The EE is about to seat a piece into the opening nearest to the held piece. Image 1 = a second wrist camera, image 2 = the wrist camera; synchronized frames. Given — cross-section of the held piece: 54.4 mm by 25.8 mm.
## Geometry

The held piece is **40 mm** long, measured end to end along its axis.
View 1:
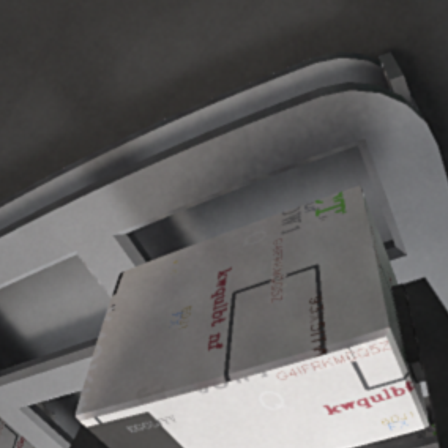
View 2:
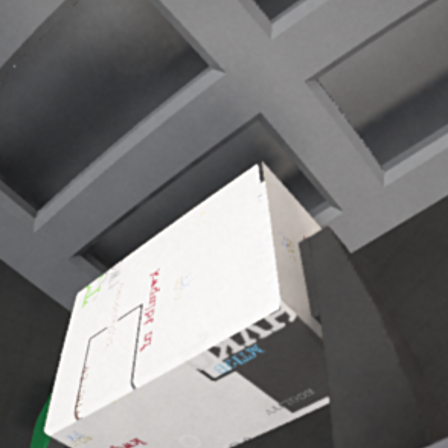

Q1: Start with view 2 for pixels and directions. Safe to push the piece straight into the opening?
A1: Yes. It's lined up and straight, so slide it straight in.
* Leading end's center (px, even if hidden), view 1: [257, 274]
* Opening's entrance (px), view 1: [260, 244]
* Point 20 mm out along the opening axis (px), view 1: [257, 302]
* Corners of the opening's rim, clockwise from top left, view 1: [123, 238], [358, 149], [397, 251], [183, 320]
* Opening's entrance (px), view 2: [199, 235]
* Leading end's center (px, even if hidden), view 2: [199, 266]
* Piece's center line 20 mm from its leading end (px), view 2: [197, 332]
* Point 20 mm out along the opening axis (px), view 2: [197, 292]
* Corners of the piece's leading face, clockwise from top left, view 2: [82, 291], [260, 164], [327, 239], [153, 344]
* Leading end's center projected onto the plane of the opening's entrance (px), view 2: [200, 236]
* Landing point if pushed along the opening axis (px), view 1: [259, 243]
